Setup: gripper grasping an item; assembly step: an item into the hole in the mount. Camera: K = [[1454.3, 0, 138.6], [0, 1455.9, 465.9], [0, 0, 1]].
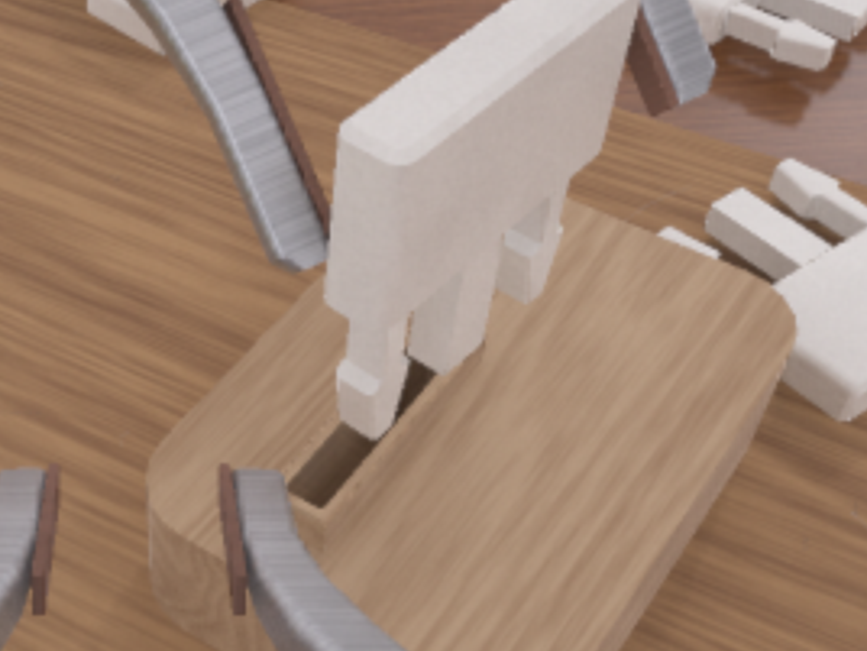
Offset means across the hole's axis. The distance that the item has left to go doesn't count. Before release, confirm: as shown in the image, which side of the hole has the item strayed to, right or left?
Right
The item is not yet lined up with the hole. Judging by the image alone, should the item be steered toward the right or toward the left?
Toward the left
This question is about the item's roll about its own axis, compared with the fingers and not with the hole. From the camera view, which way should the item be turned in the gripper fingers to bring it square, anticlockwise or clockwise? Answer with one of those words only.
clockwise
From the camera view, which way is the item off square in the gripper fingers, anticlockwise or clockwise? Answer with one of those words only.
anticlockwise
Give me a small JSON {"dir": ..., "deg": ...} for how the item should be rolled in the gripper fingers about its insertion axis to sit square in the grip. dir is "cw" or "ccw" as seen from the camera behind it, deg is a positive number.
{"dir": "cw", "deg": 21.0}
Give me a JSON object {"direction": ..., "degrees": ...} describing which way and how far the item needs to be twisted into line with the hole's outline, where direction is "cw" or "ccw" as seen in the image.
{"direction": "ccw", "degrees": 7.2}
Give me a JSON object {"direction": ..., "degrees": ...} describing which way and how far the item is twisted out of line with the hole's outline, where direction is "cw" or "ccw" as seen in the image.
{"direction": "cw", "degrees": 7.2}
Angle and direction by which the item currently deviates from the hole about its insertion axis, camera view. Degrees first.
7.2° clockwise
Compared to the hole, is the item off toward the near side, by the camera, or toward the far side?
Toward the near side, 5.1 mm.
